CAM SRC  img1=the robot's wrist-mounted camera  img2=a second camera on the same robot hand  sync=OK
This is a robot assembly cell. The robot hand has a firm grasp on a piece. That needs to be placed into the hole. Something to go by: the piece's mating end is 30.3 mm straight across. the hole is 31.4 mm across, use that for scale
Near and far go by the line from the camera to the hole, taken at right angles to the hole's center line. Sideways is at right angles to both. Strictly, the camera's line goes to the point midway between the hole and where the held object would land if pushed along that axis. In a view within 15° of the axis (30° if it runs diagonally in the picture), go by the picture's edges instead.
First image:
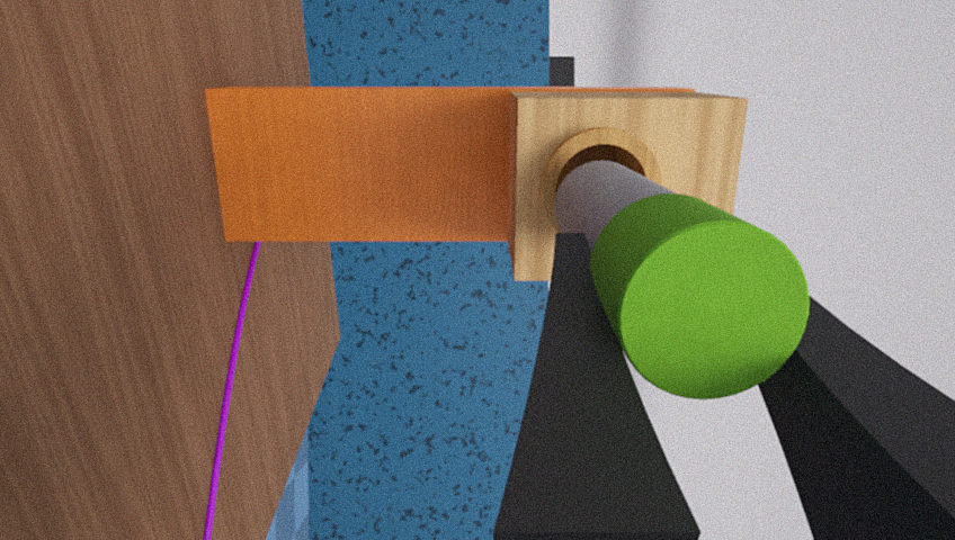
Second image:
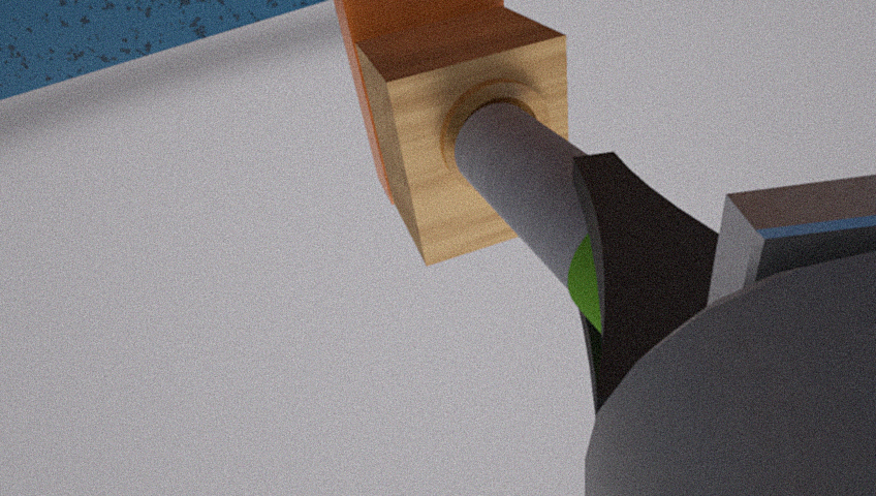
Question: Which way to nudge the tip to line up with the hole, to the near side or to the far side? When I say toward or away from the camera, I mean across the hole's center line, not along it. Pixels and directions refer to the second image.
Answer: Far side
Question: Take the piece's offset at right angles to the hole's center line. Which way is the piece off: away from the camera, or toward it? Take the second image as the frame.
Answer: toward
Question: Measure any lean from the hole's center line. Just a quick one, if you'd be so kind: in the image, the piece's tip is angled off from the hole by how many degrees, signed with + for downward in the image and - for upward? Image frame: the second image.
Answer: +2°
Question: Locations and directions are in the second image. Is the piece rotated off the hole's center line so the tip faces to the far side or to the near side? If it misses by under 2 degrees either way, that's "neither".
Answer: neither
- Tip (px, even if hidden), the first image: (598, 205)
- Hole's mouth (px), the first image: (601, 190)
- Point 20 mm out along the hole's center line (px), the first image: (613, 202)
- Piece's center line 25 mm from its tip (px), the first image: (613, 219)
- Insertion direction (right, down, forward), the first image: [0.00, -0.32, 0.95]
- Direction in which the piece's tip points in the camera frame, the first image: [0.01, -0.28, 0.96]
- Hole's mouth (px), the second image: (498, 140)
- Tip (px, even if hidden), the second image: (492, 144)
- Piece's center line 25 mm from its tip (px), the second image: (525, 172)
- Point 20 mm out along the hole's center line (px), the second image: (522, 162)
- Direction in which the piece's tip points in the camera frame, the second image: [-0.34, -0.51, 0.79]
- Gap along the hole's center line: 4.9 mm
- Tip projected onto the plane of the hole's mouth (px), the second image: (487, 138)
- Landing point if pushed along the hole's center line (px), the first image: (595, 202)
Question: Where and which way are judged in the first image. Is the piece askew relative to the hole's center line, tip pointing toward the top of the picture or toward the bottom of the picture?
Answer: Down
